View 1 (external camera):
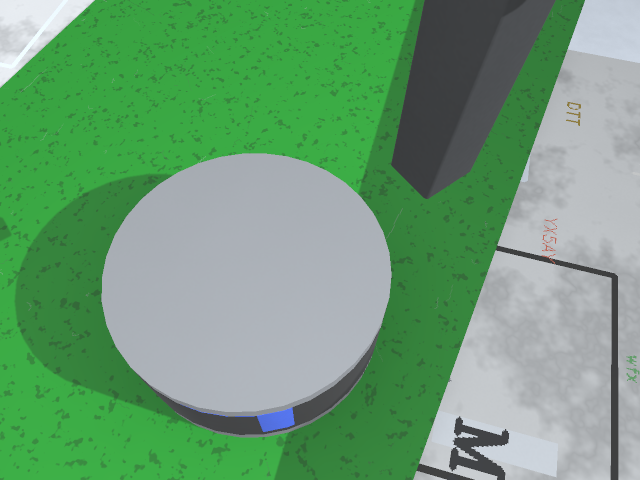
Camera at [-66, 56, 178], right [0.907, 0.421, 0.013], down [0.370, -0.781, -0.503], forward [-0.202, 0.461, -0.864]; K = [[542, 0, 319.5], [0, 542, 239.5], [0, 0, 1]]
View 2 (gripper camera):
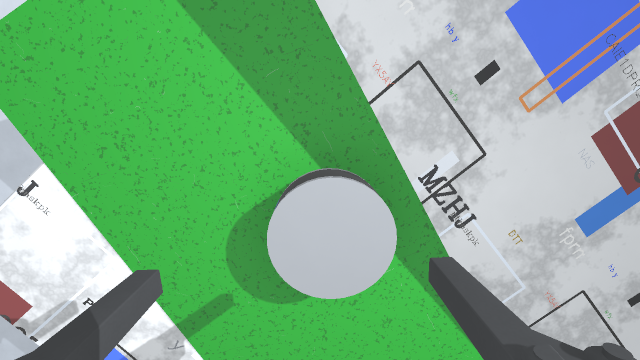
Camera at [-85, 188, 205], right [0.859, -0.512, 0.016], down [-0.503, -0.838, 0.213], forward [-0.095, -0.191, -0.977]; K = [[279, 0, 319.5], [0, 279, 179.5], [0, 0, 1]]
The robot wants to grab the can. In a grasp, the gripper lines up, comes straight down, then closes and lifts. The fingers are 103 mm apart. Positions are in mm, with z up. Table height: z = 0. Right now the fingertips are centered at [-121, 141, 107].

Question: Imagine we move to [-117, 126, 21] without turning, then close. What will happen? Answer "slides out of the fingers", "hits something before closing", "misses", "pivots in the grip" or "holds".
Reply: holds

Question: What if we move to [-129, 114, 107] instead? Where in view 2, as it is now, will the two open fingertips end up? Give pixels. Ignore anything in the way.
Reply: [187, 341] and [441, 330]

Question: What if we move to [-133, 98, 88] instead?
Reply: [219, 339] and [431, 329]

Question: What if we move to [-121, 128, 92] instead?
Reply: [197, 284] and [427, 274]

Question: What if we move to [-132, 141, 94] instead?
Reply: [157, 275] and [394, 265]

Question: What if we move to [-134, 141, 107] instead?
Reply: [135, 296] and [399, 285]

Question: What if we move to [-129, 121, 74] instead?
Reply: [208, 280] and [407, 272]
